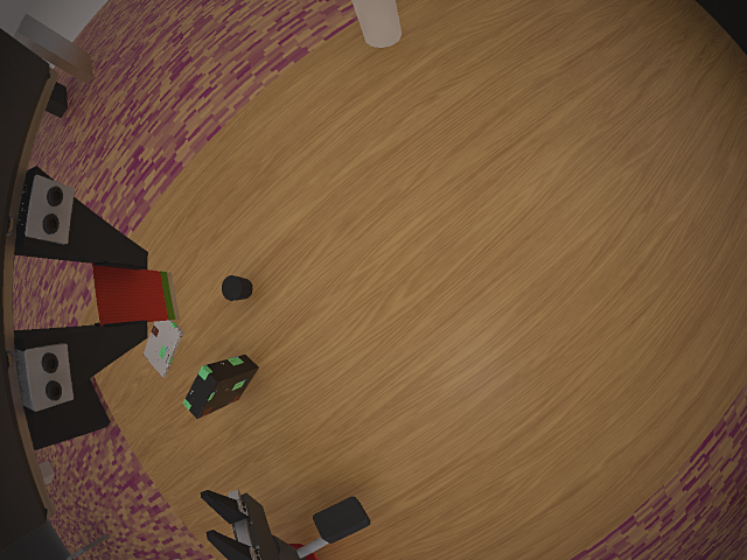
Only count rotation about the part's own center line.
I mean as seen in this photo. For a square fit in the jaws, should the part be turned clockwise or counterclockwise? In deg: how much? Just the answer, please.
Clockwise, 14.3°

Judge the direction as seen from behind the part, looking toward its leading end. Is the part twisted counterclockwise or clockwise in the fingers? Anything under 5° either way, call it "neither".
Counterclockwise

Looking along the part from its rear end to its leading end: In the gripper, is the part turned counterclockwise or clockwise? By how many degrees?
Counterclockwise, 14.3°

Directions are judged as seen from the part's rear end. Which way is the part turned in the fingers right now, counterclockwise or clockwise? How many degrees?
Counterclockwise, 14.3°
